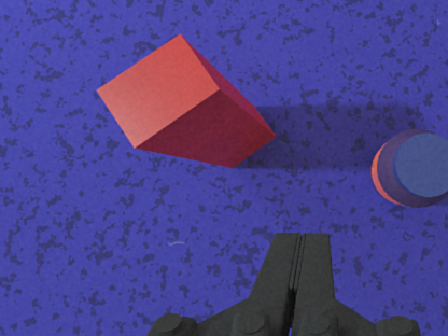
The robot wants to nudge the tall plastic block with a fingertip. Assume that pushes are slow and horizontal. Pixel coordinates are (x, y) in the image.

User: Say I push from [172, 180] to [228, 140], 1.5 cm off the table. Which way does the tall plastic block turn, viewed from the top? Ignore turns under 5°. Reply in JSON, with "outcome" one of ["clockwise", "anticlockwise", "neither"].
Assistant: {"outcome": "neither"}
